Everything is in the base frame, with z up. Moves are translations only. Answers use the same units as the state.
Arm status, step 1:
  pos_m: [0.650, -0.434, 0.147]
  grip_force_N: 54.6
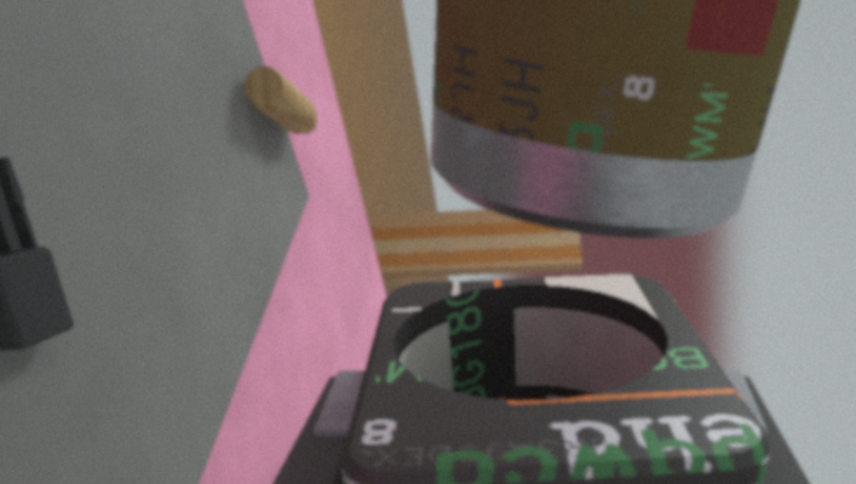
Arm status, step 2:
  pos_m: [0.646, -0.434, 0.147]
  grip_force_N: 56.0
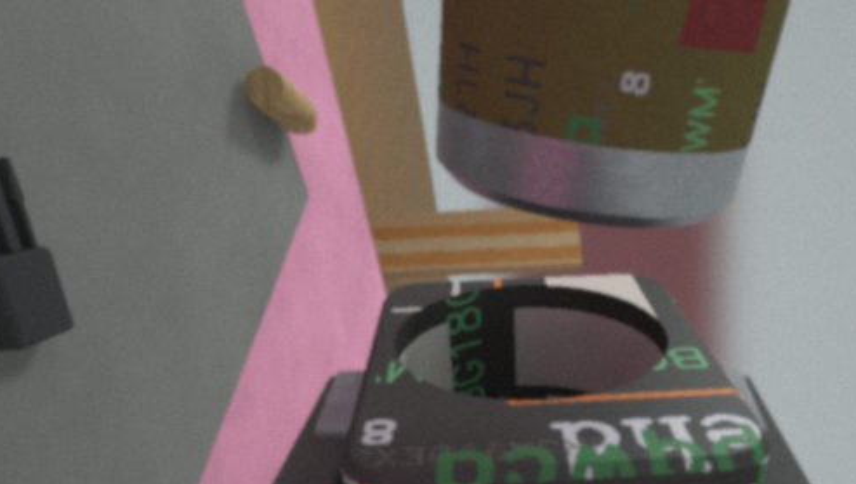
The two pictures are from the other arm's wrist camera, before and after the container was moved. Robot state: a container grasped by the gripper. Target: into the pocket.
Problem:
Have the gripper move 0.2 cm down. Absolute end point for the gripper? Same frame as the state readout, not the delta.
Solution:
[0.646, -0.434, 0.145]
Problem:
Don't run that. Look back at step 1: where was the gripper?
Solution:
[0.650, -0.434, 0.147]
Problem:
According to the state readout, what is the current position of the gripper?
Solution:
[0.646, -0.434, 0.147]
